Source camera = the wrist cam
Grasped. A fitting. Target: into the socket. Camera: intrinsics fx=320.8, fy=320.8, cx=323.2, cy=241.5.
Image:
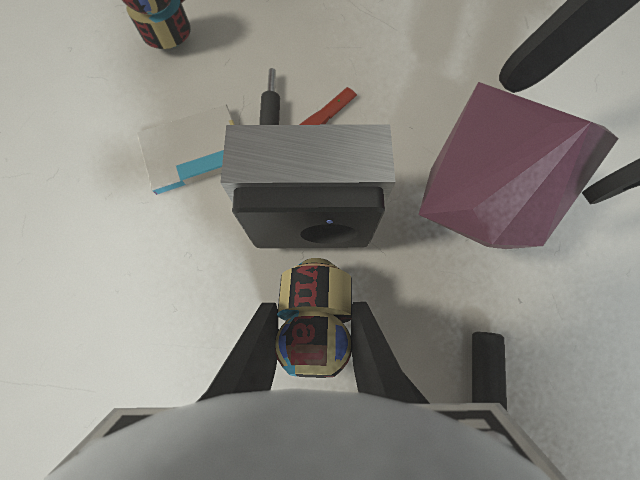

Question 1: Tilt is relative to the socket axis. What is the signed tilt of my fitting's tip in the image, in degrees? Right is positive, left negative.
2°
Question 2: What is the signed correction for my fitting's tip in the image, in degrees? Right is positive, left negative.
-2°
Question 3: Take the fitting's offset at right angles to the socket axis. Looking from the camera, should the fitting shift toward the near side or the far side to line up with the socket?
Near side
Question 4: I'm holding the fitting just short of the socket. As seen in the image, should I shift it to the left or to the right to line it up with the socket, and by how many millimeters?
To the right, 4.5 mm
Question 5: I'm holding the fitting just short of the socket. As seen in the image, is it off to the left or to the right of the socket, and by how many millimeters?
To the left, 4.5 mm
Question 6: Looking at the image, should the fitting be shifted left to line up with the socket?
No
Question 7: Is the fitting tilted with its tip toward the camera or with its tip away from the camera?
It's tilted 9° with its tip away from the camera.
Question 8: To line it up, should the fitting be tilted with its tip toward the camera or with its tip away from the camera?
Tilt it 9° with its tip toward the camera.
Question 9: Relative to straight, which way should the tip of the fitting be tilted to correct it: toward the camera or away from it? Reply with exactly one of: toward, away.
toward
